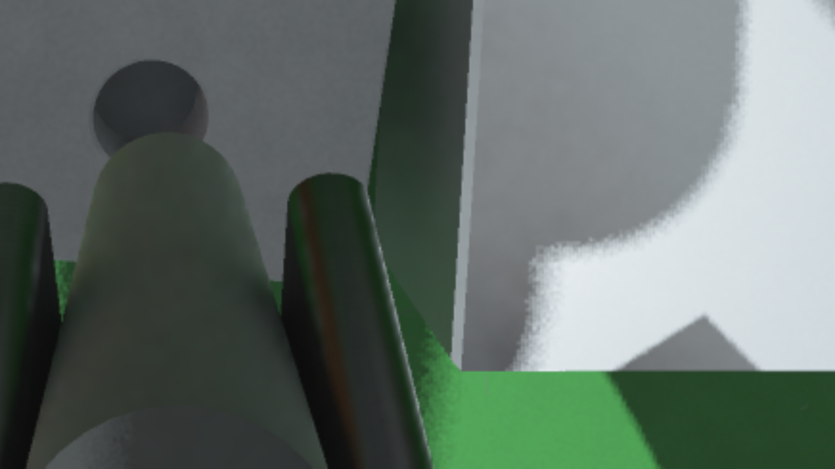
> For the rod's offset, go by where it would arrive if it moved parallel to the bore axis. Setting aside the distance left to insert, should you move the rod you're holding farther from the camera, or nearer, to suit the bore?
Farther
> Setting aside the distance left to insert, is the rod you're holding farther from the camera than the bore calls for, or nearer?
Nearer
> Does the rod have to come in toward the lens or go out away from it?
out
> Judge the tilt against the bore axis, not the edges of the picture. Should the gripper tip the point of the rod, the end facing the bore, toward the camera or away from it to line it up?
Toward the camera
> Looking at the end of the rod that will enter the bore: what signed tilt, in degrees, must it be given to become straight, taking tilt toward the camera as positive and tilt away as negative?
6°
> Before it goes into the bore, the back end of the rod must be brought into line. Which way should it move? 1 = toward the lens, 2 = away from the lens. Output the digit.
2
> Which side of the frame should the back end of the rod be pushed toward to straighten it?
Right
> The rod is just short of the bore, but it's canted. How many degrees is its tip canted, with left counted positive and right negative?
-3°
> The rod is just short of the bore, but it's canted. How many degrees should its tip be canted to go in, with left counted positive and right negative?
+3°
